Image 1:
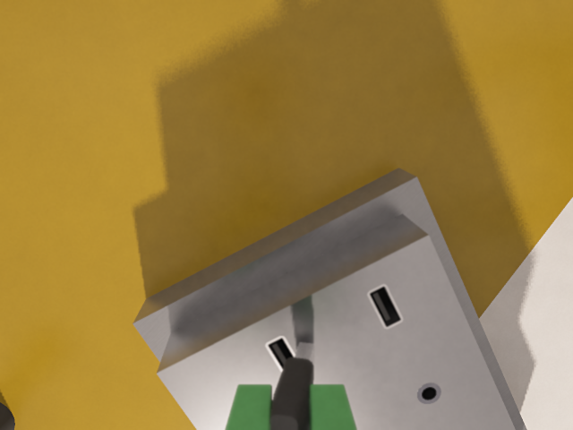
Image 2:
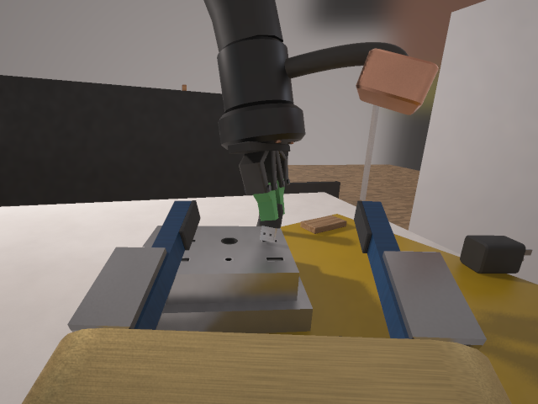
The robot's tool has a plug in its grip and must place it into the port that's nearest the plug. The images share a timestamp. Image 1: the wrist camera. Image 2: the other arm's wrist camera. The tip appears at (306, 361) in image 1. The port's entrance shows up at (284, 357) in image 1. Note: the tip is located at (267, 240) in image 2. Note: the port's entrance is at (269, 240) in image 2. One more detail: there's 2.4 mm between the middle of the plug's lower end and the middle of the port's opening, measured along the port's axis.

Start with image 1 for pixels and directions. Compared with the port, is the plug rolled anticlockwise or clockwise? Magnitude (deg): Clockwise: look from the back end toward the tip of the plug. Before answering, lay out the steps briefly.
Across its tip, its midline runs from (299, 360) to (314, 362)
Matched to the port, that would run from (299, 363) to (313, 358)
So it's rolled about 28° clockwise
Final answer: Clockwise, 28 degrees
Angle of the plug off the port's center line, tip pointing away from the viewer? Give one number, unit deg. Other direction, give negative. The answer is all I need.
3
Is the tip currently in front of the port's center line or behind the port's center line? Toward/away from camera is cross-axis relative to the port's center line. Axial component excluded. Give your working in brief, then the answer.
Image 1: tip at (306, 361), port at (284, 357)
Image 2: tip at (267, 240), port at (269, 240)
Let g be the gap along the axis, d the offset away from image 1's camera, and s the offset to the right in image 1
s ≈ 6.1 mm
In image 1 it looks 1.8 mm out along the axis: 0.56 g + 0.83 d - 0.03 s = 1.8
In image 2 it looks -0.1 mm out along the axis: 0.92 g + 0.08 d - 0.39 s = -0.1
Solving: g = 2.4 mm, d = 0.8 mm
Final answer: Behind
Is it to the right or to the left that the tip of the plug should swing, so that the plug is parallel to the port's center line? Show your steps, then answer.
Tip at (306, 361)
20 mm back along its center line: (293, 408)
If it were straight, that would be at (316, 410)
The difference has a component of 22.2 px to the left
At about 4.15 px/mm, that's 22.2 / 4.15 = 5.3 mm
Its back end leans asin(5.3 / 20) = 15° that way, so its tip points to the right
Final answer: Left
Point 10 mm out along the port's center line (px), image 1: (287, 379)
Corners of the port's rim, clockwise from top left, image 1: (267, 344), (282, 337), (301, 369), (287, 377)
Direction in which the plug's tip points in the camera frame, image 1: [0.19, -0.24, 0.95]
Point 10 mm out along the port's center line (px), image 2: (270, 229)
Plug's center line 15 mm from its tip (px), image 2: (270, 222)
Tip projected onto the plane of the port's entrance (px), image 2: (267, 243)
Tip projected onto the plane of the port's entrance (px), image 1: (305, 356)
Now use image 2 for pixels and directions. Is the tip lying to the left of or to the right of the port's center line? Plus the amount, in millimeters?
Left, 2.1 mm
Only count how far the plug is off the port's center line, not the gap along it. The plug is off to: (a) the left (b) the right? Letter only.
a
